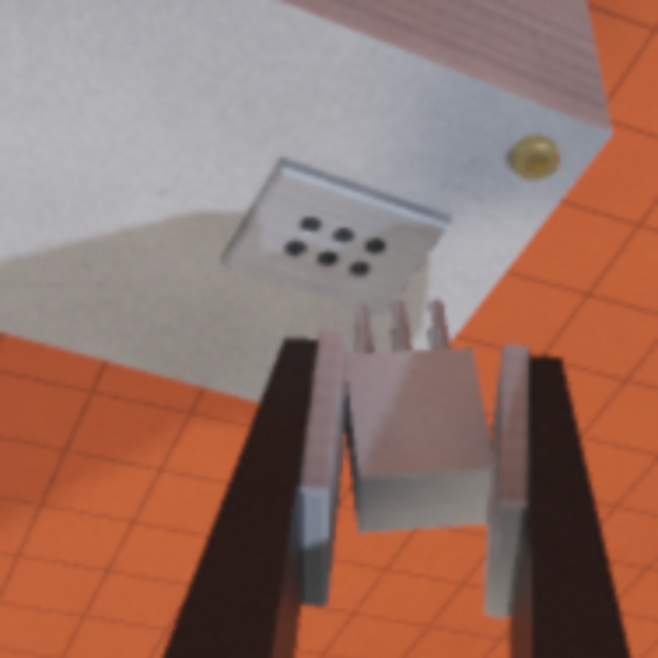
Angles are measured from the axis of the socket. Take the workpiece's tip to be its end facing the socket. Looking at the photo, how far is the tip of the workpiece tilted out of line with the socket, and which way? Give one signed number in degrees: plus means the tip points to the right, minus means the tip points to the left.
-3°
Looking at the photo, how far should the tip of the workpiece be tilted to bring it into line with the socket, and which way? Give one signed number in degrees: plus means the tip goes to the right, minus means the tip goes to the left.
3°
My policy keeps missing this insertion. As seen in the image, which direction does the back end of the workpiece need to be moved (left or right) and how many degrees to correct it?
Left, 3 degrees
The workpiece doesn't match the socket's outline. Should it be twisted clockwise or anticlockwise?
clockwise
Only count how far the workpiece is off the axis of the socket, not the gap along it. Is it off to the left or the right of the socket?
right
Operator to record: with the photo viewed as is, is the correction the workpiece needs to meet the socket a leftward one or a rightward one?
Leftward
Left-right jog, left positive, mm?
5.5 mm
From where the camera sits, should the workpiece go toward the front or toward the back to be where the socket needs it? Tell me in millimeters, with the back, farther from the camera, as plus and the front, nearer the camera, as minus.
+2.2 mm
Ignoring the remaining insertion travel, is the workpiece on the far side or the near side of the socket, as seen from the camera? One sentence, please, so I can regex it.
It is on the near side.
